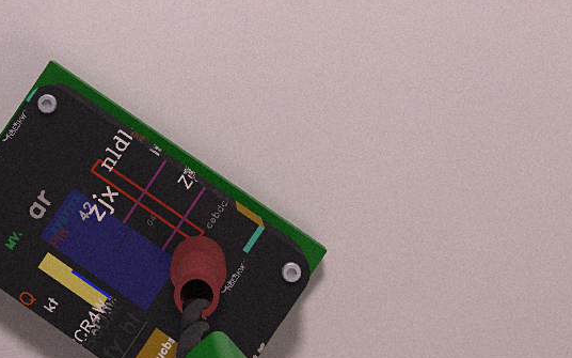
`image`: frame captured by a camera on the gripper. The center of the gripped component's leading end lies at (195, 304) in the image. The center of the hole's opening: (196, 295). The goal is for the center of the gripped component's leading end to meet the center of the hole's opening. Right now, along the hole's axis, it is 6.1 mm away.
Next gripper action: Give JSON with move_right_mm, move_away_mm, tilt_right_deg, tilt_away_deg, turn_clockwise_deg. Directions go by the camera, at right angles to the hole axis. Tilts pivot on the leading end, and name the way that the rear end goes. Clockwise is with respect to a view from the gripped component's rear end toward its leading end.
{"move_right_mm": 0.1, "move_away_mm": -0.2, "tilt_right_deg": 0, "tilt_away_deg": 0, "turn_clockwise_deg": 0}
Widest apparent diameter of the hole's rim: 33 px
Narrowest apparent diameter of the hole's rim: 33 px
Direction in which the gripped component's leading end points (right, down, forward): [0.03, 0.02, 1.00]
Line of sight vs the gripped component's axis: 17°
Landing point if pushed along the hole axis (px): (196, 296)
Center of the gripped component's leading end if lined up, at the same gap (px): (196, 303)
